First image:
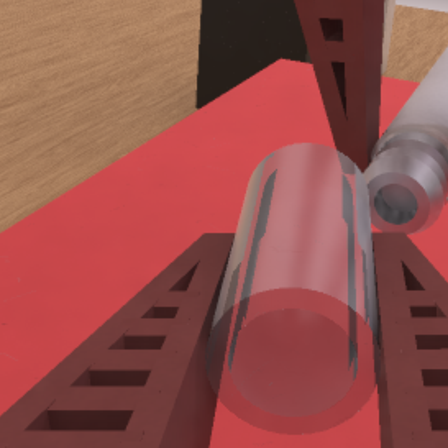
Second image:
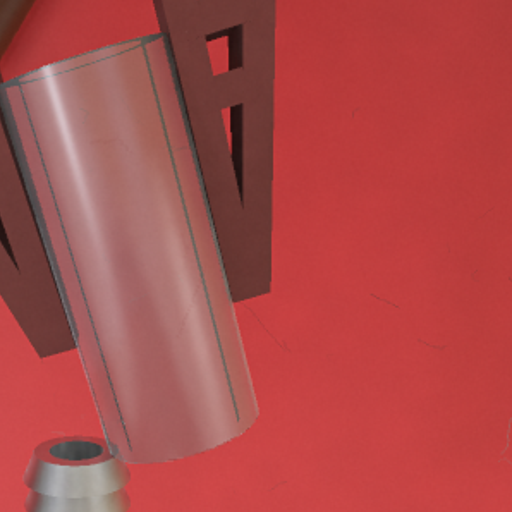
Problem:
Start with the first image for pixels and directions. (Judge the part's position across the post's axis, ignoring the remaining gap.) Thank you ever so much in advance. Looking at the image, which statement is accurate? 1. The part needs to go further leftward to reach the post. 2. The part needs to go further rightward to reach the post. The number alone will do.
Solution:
2
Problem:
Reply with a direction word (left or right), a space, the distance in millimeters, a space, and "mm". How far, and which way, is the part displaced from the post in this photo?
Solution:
left 14 mm
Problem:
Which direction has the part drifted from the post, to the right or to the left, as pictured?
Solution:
It has drifted to the left.
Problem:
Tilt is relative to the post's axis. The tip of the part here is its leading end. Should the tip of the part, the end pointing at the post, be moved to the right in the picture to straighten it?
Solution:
Yes
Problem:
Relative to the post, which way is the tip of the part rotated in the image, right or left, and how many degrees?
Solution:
Left, 16 degrees
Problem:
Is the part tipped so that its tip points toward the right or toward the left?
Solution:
Its tip points toward the left.
